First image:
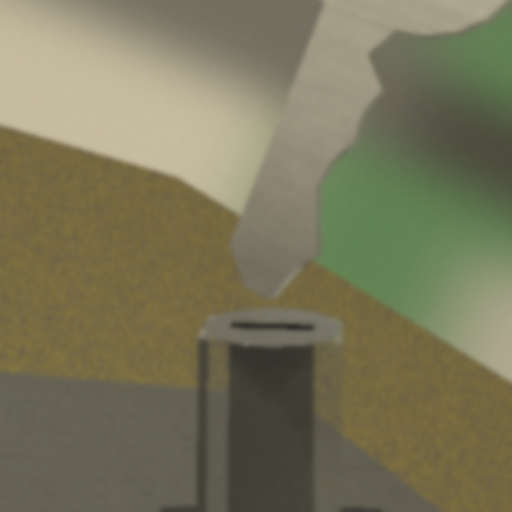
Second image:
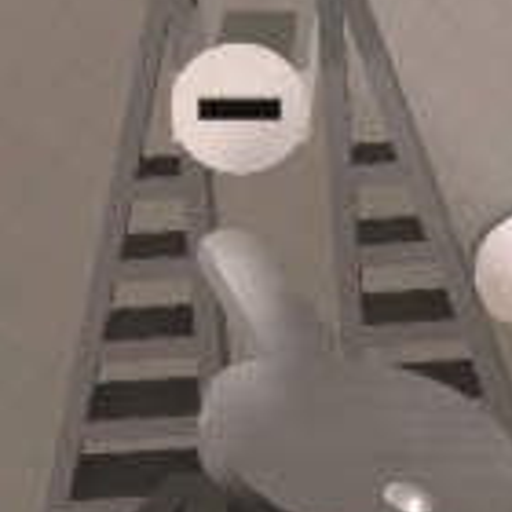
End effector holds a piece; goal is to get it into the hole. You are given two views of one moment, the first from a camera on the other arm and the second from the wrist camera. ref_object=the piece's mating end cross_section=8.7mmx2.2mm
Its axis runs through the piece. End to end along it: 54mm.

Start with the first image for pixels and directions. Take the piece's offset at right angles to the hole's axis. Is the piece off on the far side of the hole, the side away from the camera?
No
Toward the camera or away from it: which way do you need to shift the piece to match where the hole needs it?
Away
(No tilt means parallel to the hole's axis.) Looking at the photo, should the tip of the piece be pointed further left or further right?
It should be pointed further right.
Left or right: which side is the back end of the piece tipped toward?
Right
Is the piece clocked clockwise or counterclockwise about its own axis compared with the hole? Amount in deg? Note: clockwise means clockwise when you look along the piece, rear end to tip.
clockwise, 14 deg
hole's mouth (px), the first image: (272, 326)
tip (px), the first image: (261, 292)
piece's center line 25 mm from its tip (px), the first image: (355, 48)
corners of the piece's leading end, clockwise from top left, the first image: (245, 287), (252, 285), (276, 297), (269, 299)
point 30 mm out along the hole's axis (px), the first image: (274, 44)
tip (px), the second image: (231, 239)
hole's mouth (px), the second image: (239, 108)
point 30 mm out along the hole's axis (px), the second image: (205, 244)
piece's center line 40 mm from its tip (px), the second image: (363, 453)
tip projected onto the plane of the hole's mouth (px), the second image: (237, 211)
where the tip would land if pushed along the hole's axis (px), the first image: (260, 360)
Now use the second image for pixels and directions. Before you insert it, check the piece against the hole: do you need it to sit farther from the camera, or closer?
Closer
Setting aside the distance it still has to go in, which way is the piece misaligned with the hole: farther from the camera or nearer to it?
Farther
